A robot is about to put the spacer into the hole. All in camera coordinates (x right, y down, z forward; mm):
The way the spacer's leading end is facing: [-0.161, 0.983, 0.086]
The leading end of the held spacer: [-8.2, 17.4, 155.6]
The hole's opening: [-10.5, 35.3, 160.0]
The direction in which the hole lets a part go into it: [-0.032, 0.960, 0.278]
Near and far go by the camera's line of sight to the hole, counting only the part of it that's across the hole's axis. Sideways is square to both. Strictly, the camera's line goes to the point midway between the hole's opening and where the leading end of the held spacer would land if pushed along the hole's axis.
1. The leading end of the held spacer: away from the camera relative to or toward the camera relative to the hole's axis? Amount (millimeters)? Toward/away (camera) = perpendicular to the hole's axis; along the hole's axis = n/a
away, 0.6 mm
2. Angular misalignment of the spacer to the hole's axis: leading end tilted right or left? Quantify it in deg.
left, 8°
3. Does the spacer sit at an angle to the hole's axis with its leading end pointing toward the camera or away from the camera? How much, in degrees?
toward, 11°
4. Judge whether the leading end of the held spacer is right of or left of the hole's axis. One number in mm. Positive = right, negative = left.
+1.7
